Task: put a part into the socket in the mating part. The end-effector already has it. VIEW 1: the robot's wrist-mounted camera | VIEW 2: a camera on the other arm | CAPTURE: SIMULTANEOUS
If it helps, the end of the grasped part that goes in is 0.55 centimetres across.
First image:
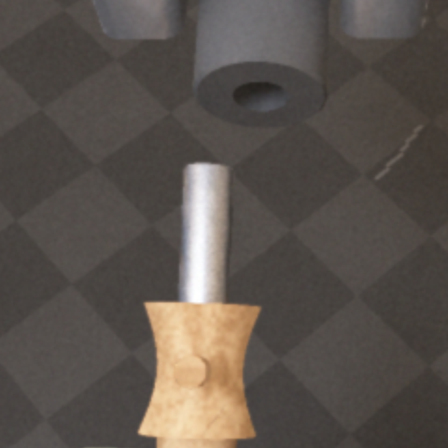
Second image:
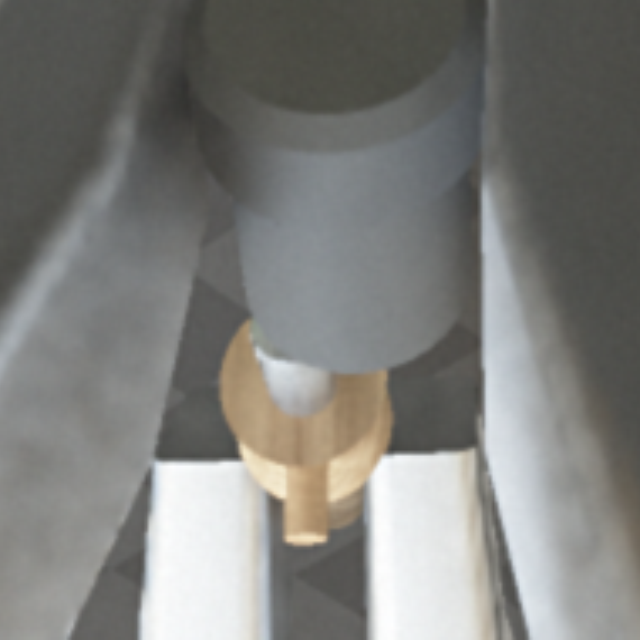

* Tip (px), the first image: [209, 167]
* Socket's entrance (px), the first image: [260, 96]
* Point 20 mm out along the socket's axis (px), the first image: [254, 262]
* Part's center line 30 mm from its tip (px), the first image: [196, 444]
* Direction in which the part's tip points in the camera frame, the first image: [0.03, -0.99, 0.10]
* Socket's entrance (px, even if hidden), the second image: [360, 273]
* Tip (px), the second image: [289, 324]
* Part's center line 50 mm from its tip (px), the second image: [329, 475]
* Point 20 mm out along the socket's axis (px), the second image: [375, 434]
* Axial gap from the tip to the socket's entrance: 8.2 mm
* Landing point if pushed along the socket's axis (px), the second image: [279, 254]
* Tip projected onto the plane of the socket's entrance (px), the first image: [213, 103]

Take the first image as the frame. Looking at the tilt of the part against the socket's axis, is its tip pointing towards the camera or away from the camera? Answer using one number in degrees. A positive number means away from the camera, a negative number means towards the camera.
-17.6

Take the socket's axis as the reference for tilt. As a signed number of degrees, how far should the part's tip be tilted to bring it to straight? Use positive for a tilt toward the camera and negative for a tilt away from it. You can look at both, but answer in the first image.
-17.6°

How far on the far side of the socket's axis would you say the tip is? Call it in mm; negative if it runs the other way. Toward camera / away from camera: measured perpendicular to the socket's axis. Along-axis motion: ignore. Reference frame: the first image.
2.1

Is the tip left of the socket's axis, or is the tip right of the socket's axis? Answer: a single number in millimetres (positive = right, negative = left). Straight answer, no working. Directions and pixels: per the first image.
-5.3

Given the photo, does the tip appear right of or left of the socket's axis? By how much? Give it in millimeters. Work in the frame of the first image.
Left, 5.3 mm
